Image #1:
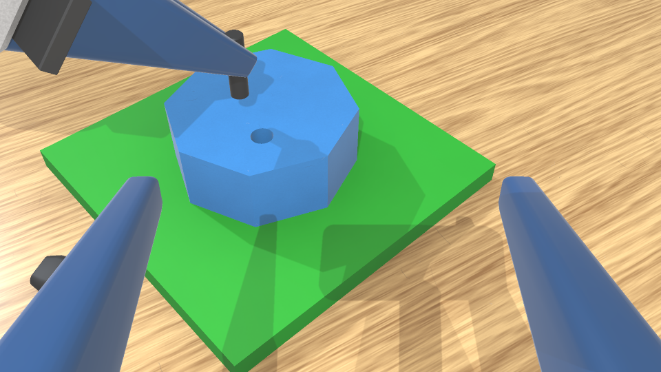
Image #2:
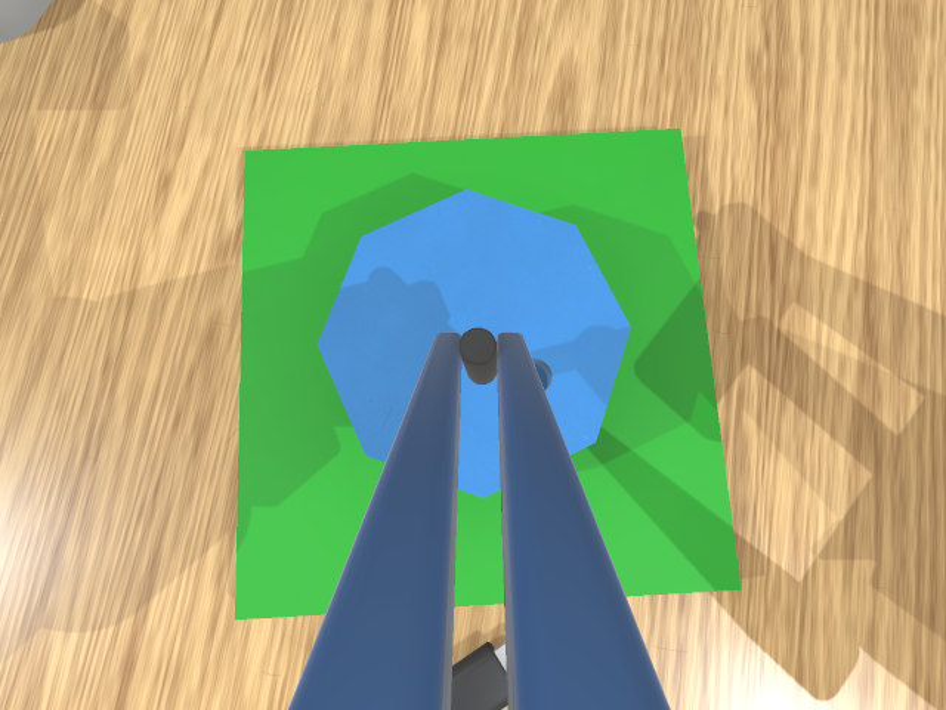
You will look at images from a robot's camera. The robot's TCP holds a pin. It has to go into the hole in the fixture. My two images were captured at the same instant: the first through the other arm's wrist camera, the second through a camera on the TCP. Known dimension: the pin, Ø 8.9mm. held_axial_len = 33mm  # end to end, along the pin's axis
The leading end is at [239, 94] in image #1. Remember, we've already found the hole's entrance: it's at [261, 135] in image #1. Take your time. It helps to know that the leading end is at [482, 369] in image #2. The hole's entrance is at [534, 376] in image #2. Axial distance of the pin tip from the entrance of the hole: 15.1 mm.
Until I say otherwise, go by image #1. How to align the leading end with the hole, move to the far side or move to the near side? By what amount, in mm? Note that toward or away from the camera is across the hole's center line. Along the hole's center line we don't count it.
Near side, 14.0 mm

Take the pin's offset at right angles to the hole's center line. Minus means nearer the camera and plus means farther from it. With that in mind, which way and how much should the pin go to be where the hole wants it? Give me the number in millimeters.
-14.0 mm

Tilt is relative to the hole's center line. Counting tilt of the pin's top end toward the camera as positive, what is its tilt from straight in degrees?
-2.6°

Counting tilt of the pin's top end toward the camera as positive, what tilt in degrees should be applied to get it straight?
2.6°
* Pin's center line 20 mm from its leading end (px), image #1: [236, 59]
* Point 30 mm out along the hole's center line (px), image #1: [257, 86]
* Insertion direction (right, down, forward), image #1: [0.00, 0.69, 0.73]
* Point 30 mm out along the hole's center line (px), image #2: [544, 362]
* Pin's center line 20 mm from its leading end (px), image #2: [479, 356]
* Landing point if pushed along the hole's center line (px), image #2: [481, 376]
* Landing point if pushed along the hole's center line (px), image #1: [242, 118]

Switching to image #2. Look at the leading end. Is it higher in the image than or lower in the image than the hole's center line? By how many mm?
Higher, 0.1 mm

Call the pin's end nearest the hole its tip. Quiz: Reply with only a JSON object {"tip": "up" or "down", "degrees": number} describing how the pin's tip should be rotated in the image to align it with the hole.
{"tip": "up", "degrees": 1.7}
